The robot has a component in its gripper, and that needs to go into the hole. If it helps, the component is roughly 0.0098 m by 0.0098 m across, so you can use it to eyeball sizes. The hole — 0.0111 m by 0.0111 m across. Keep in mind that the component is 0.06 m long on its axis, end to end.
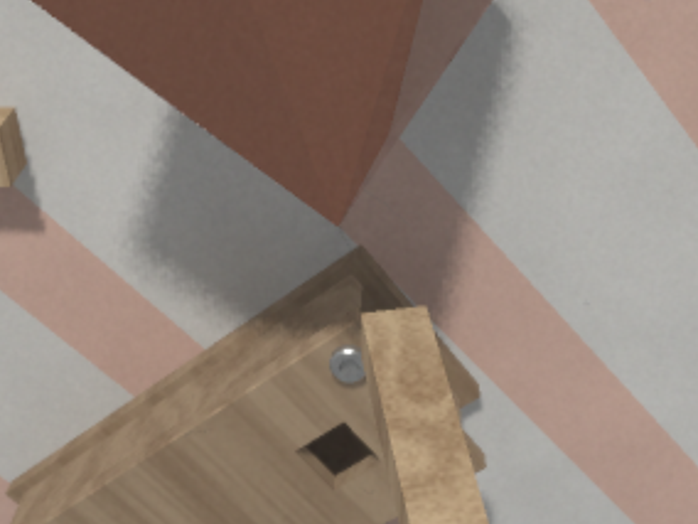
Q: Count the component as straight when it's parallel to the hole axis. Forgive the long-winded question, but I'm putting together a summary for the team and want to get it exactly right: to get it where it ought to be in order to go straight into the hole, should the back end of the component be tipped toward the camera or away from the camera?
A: Toward
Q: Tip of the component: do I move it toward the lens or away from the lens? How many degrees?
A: Away from the lens, 13°
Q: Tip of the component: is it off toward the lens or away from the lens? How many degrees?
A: Toward the lens, 13°
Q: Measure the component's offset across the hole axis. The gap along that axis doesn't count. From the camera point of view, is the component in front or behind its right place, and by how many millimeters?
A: In front, 32.6 mm
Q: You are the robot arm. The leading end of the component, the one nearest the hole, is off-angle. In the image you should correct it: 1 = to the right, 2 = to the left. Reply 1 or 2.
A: 1
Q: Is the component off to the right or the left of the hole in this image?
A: The right
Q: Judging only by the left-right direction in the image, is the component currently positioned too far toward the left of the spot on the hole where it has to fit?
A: No
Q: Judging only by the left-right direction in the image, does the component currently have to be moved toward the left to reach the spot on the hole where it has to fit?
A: Yes
